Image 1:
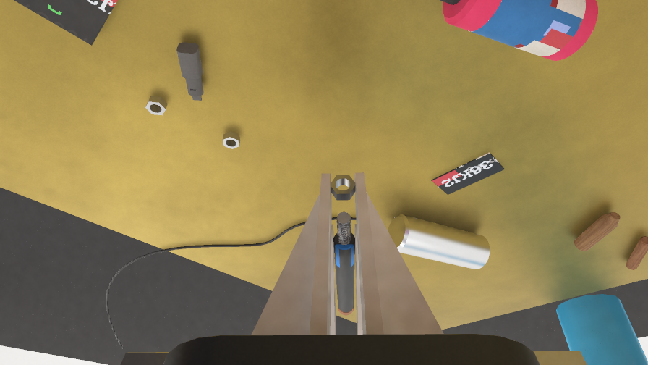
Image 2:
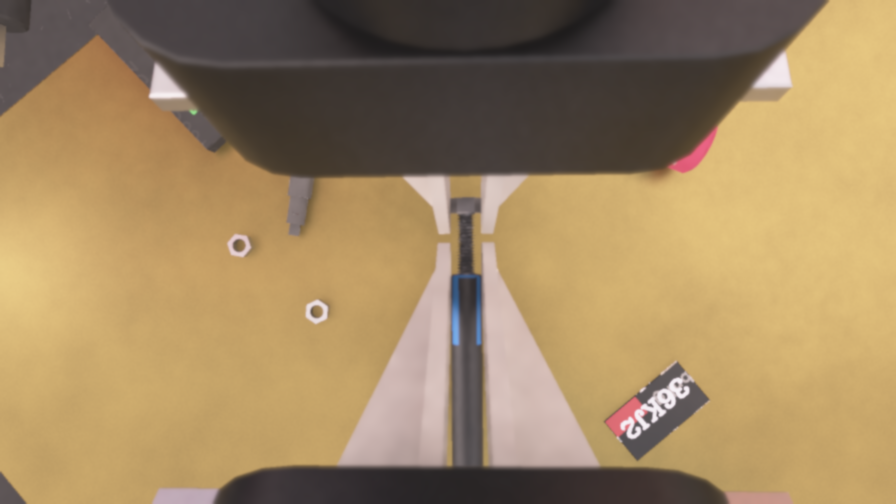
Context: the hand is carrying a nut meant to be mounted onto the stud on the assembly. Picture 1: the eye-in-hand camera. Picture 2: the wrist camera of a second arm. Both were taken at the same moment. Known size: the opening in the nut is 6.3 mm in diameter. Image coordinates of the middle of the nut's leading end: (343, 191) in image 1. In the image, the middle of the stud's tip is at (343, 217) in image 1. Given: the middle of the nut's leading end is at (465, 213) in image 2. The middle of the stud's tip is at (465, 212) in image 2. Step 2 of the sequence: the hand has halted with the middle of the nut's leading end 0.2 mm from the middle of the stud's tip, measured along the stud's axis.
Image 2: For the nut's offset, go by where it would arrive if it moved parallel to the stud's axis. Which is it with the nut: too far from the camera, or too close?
Too far from the camera, 13 mm.
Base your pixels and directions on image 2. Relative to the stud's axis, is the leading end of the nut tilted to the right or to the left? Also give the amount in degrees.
Right, 0.2°
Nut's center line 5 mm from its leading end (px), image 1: (342, 184)
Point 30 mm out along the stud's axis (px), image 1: (342, 174)
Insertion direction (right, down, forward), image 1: [0.05, 0.58, 0.81]
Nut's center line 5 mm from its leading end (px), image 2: (465, 198)
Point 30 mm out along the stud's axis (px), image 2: (465, 115)
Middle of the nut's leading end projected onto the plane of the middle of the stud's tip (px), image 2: (465, 214)
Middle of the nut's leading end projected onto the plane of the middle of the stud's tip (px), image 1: (343, 191)
